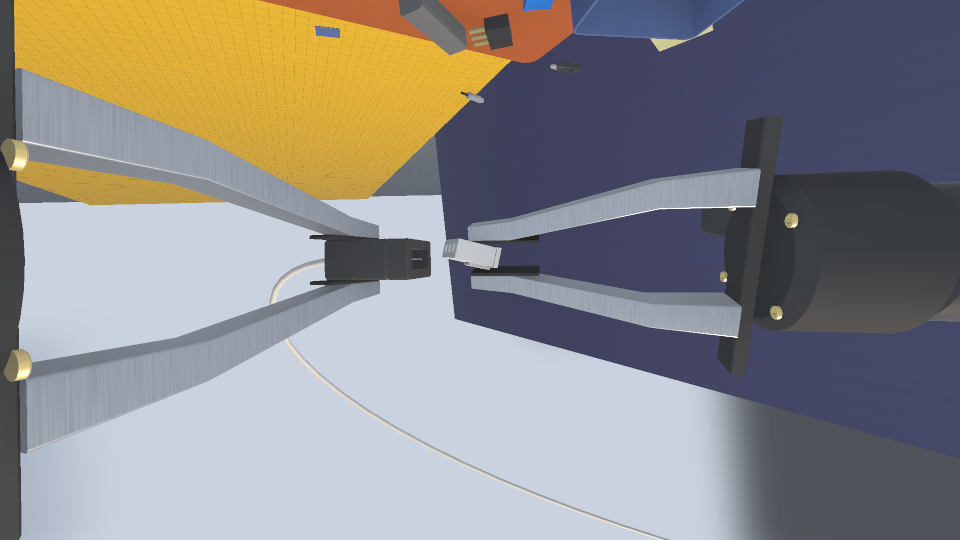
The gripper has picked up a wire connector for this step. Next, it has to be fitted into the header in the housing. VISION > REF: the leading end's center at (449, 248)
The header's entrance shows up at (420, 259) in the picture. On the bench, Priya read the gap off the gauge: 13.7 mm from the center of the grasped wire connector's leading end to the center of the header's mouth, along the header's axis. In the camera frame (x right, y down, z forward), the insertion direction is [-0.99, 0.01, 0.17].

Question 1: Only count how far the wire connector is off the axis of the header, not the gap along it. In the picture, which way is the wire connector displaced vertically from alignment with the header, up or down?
Up
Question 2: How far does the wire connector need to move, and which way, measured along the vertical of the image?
4.6 mm toward the bottom
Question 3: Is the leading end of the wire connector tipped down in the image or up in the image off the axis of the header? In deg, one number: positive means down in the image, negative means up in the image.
-13
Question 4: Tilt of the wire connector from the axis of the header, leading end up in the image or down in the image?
Up
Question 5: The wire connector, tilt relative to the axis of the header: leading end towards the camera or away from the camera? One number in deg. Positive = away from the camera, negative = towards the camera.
-32
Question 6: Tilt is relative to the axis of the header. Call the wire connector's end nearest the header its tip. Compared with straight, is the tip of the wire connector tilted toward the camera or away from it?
The tip is tilted 32° toward the camera.
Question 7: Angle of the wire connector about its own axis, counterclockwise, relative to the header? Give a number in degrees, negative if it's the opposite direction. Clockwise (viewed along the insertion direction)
-2
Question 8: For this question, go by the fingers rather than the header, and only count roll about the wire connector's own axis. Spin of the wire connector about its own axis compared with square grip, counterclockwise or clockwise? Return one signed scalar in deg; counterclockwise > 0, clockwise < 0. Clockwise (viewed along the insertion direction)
-12
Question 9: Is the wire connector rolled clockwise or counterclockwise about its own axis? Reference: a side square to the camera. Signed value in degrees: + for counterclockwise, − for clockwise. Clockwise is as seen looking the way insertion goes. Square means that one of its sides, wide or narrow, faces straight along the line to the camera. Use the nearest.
-4
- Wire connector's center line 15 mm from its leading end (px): (480, 255)
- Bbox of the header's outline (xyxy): [411, 248, 428, 269]
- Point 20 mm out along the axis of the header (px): (463, 258)
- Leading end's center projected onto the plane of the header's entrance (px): (420, 248)
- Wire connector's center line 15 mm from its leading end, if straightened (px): (482, 247)
